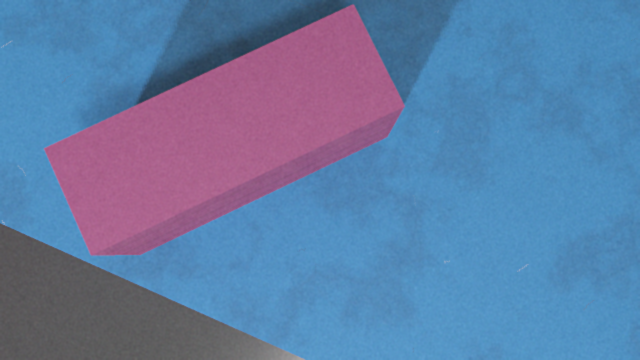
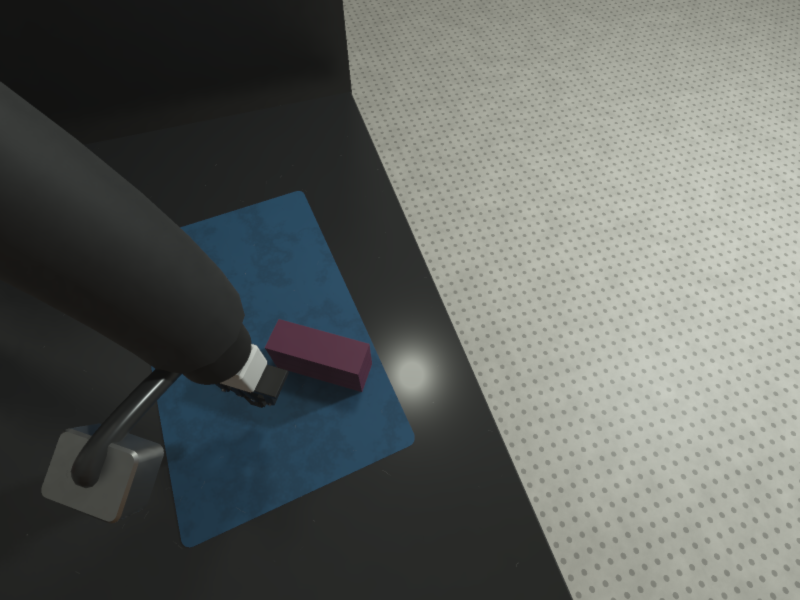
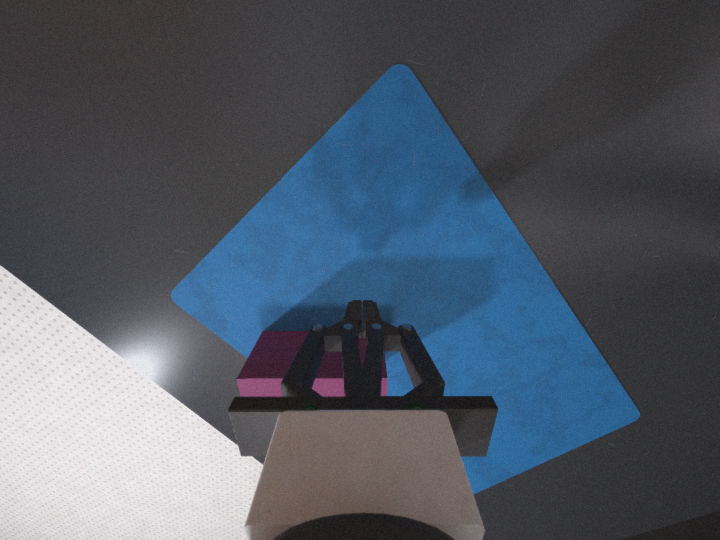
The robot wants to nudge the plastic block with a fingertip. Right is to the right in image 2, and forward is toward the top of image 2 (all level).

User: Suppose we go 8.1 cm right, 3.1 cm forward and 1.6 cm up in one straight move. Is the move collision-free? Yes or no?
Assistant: Yes
